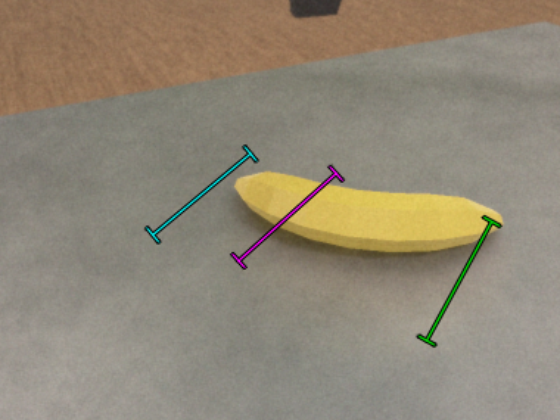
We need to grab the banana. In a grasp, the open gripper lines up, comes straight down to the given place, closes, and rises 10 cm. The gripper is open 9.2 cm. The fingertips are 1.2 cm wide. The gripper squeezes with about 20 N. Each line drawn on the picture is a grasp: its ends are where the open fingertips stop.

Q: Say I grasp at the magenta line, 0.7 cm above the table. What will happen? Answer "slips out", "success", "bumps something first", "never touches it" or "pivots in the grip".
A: success
